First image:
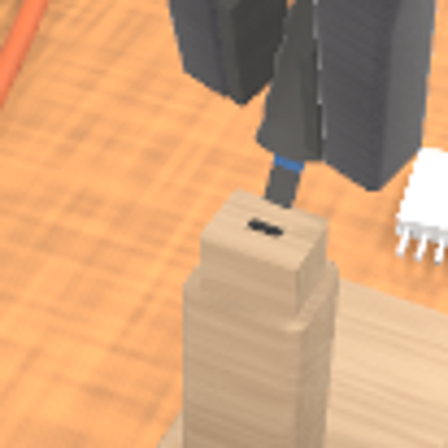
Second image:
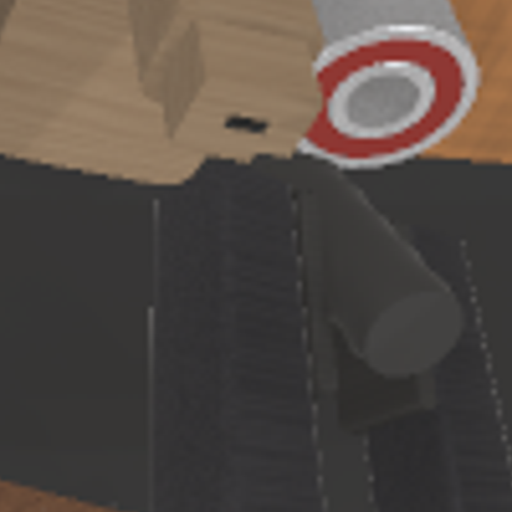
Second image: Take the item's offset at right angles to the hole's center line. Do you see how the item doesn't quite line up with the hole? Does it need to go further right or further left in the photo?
It needs to go further left.
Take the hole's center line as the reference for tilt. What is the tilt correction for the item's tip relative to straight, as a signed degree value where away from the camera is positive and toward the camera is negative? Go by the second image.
-16°
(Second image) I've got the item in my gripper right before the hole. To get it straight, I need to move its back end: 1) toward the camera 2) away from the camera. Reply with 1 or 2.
2
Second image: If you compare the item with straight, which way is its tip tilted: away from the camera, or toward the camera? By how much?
Away from the camera, 16 degrees
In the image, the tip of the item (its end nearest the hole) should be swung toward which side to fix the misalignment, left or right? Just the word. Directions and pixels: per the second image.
right
